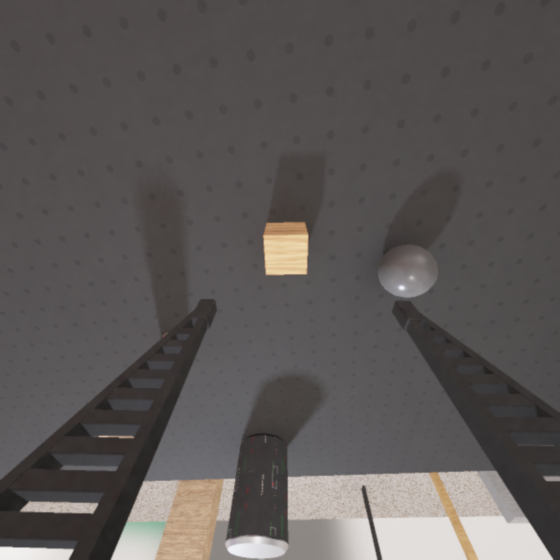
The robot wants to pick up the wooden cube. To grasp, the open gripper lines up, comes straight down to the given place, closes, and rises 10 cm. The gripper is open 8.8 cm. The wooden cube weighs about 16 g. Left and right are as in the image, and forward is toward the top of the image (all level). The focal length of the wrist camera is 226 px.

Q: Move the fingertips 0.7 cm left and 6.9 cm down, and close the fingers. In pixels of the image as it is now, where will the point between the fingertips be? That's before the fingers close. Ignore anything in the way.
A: [288, 250]

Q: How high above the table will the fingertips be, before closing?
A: 1.7 cm

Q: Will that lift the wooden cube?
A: Yes.
